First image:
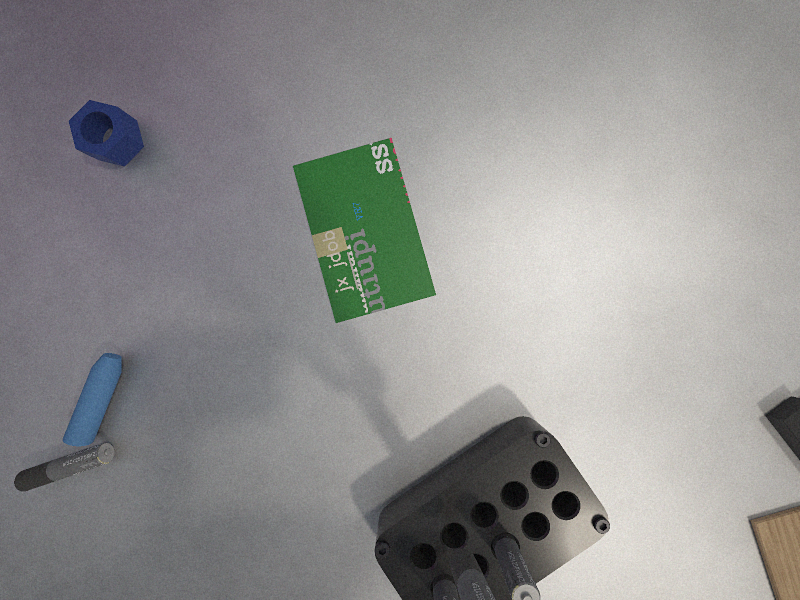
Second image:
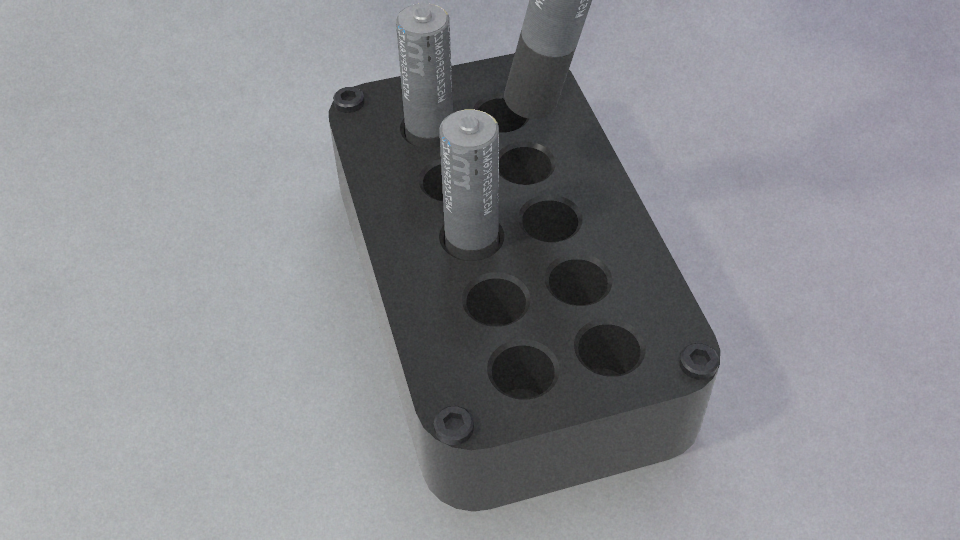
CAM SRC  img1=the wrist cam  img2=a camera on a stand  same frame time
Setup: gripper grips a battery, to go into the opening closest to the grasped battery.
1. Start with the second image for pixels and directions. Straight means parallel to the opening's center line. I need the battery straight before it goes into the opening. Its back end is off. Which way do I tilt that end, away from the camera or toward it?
Away from the camera.
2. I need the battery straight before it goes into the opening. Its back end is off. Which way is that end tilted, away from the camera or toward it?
Toward the camera.
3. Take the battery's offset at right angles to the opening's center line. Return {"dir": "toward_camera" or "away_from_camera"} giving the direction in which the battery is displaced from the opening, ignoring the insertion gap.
{"dir": "toward_camera"}
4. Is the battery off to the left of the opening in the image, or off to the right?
It's off to the right.
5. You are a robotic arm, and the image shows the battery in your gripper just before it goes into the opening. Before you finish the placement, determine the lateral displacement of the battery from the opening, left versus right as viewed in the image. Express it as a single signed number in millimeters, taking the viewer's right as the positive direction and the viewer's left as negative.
+1 mm
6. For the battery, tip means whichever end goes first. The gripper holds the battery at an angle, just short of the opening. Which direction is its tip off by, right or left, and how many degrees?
Left, 10 degrees
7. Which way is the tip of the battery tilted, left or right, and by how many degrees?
Left, 10 degrees
